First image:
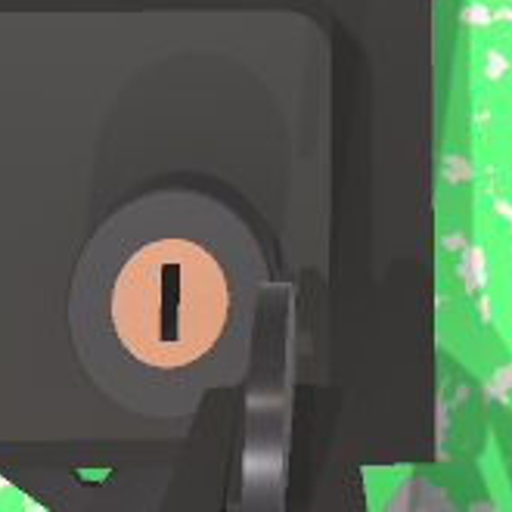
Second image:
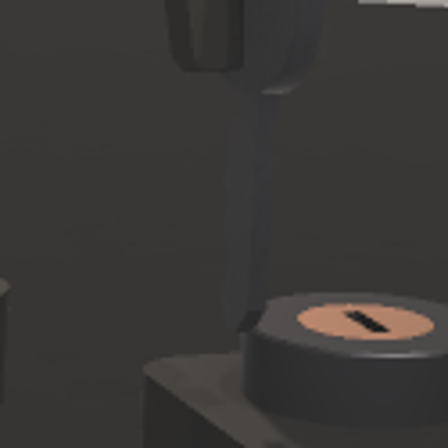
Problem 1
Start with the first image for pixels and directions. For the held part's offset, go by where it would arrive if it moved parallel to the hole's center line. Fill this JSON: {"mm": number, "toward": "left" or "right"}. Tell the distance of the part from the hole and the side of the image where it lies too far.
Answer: {"mm": 14.1, "toward": "right"}

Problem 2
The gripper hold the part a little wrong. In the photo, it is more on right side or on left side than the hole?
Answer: Right side

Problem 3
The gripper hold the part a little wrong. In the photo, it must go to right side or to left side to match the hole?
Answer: Left side

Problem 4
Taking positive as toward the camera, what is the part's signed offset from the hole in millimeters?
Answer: +3.5 mm
